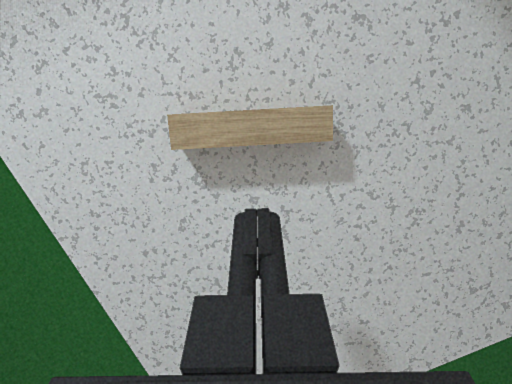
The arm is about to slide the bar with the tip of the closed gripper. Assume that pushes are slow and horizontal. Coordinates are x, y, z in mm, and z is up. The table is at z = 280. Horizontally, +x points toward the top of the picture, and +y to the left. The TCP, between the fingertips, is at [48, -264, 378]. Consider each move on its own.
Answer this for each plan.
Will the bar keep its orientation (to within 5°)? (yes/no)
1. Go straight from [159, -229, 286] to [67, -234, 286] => no
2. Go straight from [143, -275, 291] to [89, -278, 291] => no
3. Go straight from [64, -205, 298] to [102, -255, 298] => no
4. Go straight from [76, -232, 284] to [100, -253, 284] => no
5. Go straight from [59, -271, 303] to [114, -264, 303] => no
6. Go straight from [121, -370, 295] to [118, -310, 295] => yes
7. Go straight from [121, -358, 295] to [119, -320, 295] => yes
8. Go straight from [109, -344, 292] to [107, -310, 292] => yes
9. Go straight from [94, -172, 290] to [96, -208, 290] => yes
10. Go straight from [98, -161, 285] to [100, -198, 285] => yes
